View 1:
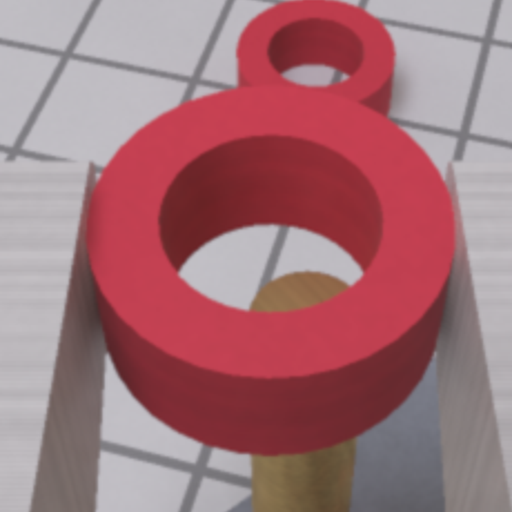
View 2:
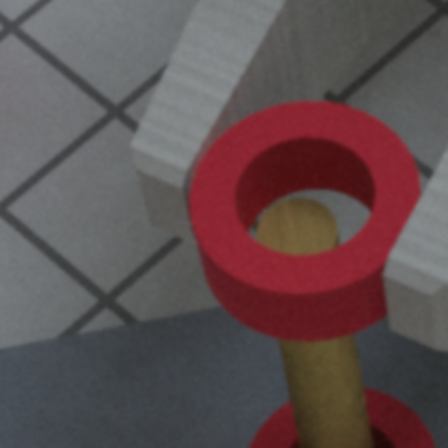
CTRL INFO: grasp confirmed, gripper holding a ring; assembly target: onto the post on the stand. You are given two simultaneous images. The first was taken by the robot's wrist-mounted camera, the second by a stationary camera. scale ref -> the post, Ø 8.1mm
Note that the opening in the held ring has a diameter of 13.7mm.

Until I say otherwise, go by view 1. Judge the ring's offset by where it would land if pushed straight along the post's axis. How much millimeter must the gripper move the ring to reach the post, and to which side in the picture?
2 mm to the right
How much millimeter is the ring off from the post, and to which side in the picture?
2 mm to the left
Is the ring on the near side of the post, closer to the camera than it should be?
No
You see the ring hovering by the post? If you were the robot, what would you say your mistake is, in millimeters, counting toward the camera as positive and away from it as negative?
-1 mm
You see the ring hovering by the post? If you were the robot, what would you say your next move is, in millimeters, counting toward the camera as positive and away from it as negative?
+1 mm
